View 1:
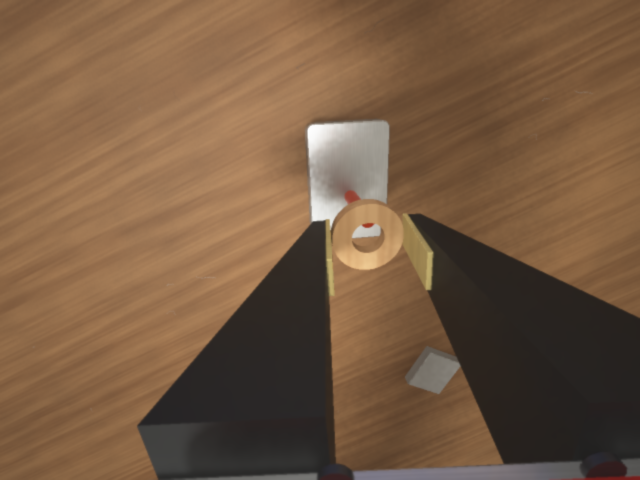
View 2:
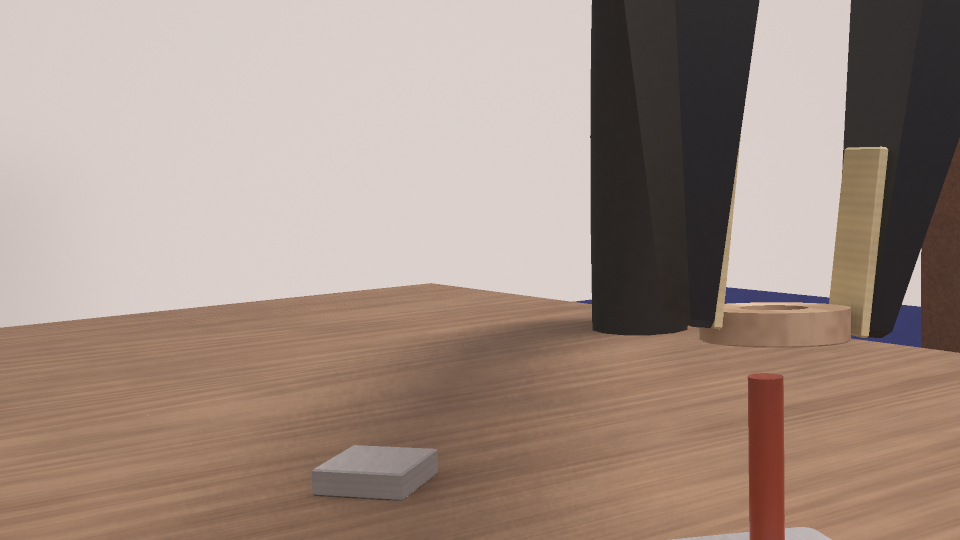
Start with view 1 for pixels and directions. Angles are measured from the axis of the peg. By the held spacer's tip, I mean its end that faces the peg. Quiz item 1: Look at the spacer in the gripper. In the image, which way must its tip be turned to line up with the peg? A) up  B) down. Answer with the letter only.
B
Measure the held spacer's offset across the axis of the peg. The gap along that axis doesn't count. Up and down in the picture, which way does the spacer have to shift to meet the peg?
Up
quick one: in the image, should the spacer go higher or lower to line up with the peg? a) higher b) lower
a
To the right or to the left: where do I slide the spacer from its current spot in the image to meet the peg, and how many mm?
To the right, 3 mm
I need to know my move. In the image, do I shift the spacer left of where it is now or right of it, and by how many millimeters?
Right of it, 3 mm
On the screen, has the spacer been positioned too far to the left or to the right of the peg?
It has been positioned too far to the left.
